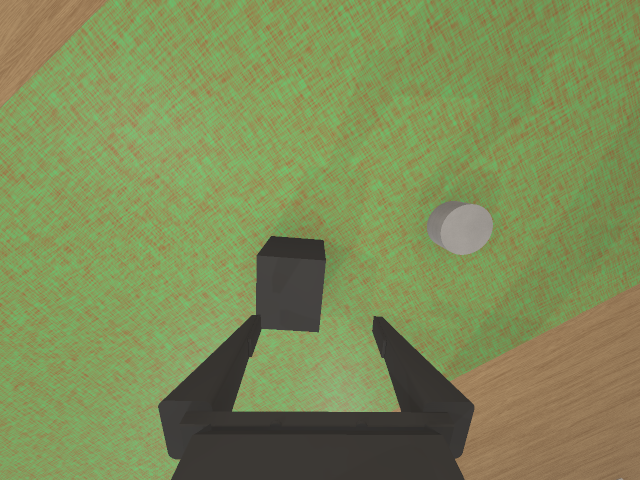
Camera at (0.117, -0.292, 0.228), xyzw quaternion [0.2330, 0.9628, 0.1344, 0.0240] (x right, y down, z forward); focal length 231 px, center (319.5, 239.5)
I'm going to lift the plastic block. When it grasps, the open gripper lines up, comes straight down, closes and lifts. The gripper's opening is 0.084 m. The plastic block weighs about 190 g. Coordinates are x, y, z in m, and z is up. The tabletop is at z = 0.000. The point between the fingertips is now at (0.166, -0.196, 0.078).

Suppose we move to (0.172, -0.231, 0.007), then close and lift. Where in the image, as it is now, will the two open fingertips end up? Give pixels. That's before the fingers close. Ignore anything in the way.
(254, 255) and (337, 256)

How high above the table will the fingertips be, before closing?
0.007 m

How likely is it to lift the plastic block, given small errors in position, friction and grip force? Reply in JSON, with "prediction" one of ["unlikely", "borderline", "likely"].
{"prediction": "likely"}
